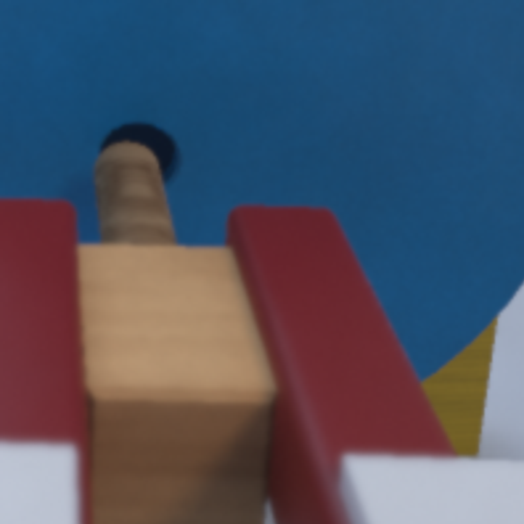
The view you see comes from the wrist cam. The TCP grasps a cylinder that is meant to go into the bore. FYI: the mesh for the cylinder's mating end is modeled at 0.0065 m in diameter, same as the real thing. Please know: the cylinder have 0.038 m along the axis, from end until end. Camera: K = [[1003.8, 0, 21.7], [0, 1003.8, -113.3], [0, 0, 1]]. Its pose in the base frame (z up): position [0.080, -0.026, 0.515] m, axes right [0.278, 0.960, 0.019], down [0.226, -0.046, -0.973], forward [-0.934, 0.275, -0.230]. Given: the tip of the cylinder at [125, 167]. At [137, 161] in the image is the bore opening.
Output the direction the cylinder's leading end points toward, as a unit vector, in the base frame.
[-0.96, 0.29, 0.01]
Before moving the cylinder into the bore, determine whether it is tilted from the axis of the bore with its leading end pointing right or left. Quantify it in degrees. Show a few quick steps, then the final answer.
Leading end at [125, 167]
30 mm back along its center line: [162, 381]
If it were straight, that would be at [157, 379]
The difference has a component of 3.8 px right
At about 14.14 px/mm, that's 3.8 / 14.14 = 0.3 mm
Its back end leans asin(0.3 / 30) = 1° that way, so its leading end points left
Answer: left, 1 deg
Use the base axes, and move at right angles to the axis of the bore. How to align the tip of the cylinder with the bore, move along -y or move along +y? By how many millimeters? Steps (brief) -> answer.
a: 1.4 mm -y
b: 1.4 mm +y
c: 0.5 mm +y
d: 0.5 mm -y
Move right ≈ 1.3 mm, along [0.30, 0.94, 0.19]
Move farther from the camera ≈ 1.0 mm, along [0.06, 0.18, -0.98]
y: 1.3 × 0.94 + 1.0 × 0.18 = 1.4 mm
Answer: b
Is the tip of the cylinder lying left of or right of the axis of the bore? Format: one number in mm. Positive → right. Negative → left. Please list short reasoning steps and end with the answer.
Leading end at [125, 167], bore at [137, 161]
Gap along the axis ≈ 2.6 mm
Pushed straight in, it lands at [123, 154]
Its miss has a component of 13.0 px left
Scale that way ≈ 9.77 px/mm
Offset = 13.0 / 9.77 = 1.3 mm
Answer: -1.3
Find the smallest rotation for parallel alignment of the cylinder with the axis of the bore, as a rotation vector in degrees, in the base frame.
[0, 0, -1]
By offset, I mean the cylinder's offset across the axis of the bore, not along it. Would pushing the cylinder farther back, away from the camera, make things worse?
No
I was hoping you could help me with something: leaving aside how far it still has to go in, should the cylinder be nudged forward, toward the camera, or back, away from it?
back
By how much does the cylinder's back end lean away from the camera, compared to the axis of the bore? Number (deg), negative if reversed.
0
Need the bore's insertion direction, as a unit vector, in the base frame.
[-0.95, 0.30, 0.00]
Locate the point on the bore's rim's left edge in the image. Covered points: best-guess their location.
[99, 166]
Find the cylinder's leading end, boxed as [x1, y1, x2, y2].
[102, 146, 148, 188]
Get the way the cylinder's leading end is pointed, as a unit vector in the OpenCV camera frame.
[0.01, -0.24, 0.97]
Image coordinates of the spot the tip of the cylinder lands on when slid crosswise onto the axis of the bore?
[140, 174]
